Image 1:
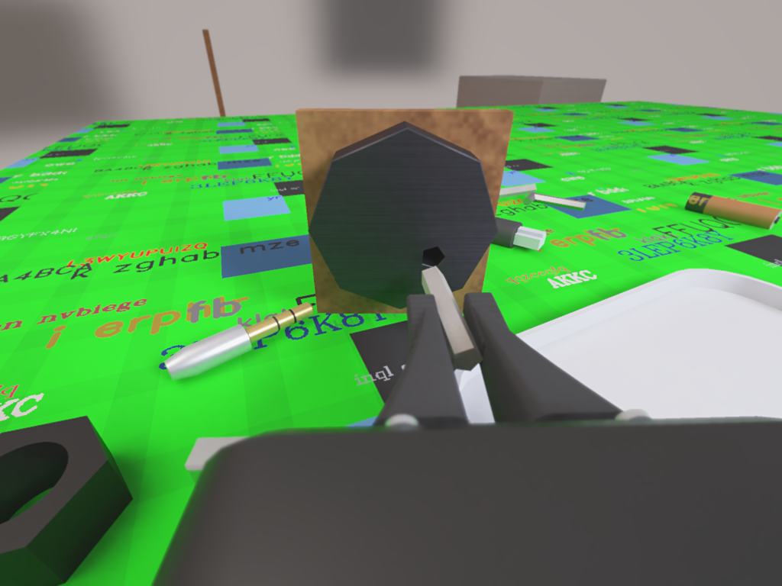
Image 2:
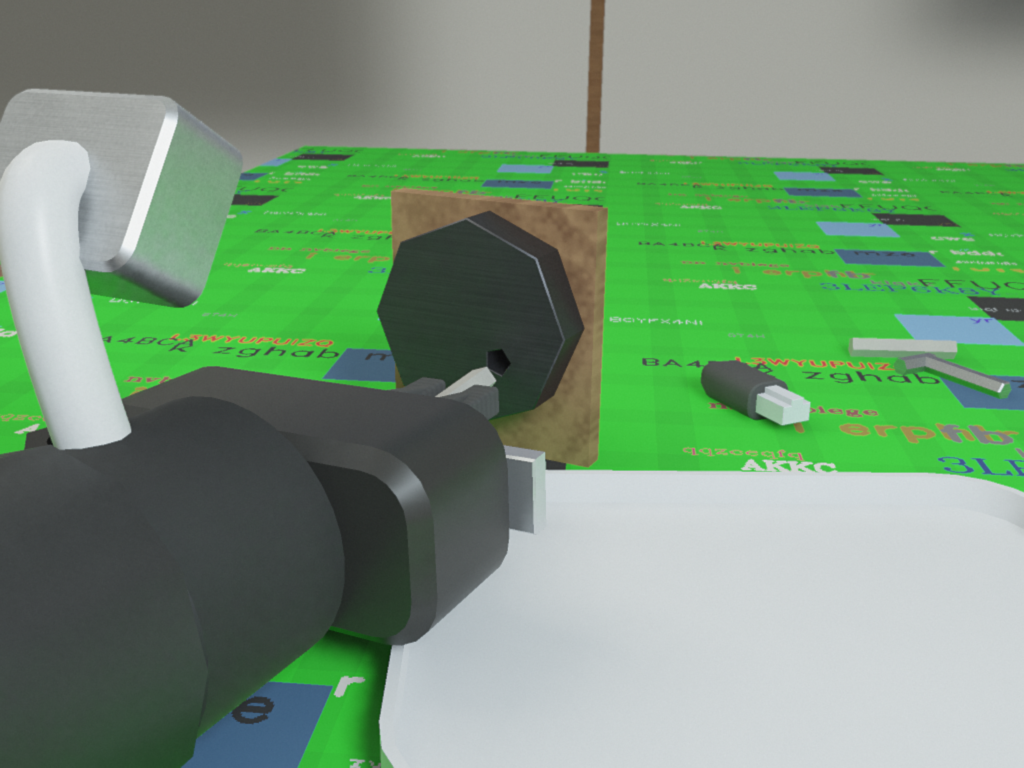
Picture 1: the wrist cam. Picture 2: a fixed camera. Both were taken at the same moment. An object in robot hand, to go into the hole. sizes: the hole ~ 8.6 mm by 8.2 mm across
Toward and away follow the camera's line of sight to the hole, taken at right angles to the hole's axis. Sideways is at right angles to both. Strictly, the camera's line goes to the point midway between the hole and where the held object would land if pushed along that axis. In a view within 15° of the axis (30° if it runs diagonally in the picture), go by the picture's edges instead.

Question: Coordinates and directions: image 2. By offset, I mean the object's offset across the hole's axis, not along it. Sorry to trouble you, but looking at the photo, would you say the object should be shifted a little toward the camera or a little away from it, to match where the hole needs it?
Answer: toward

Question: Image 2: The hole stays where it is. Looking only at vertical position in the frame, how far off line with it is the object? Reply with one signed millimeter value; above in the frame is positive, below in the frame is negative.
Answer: -2.4 mm

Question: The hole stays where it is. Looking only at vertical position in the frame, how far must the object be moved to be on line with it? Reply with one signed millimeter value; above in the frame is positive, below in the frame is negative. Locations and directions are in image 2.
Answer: +2.4 mm

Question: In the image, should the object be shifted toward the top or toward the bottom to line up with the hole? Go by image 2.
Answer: Toward the top
